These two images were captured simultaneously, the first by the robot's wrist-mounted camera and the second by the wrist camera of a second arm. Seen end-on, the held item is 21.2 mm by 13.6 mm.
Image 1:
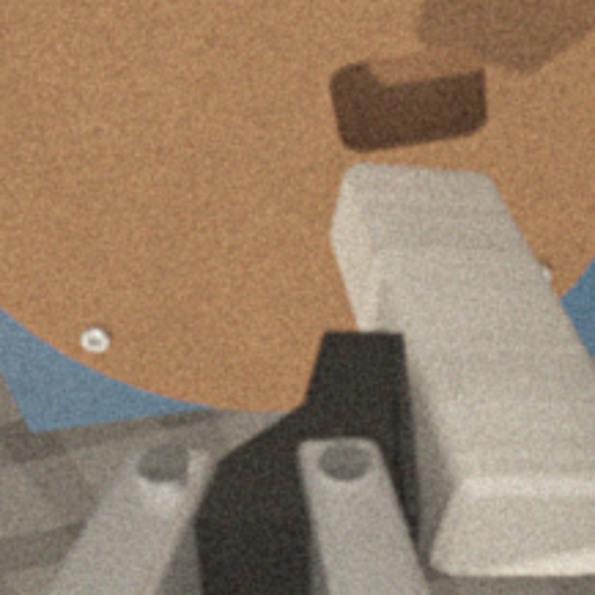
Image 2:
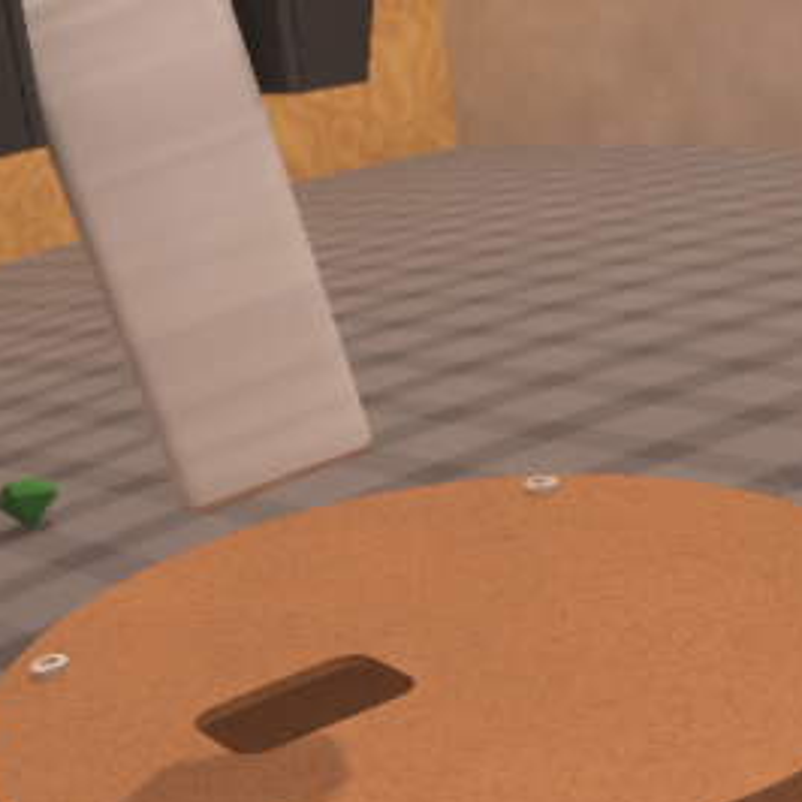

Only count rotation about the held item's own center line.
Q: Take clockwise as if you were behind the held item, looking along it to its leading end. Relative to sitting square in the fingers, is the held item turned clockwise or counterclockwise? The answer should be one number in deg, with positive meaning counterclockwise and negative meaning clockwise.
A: -11
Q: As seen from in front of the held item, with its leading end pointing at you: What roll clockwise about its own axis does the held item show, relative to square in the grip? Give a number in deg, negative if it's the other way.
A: -11
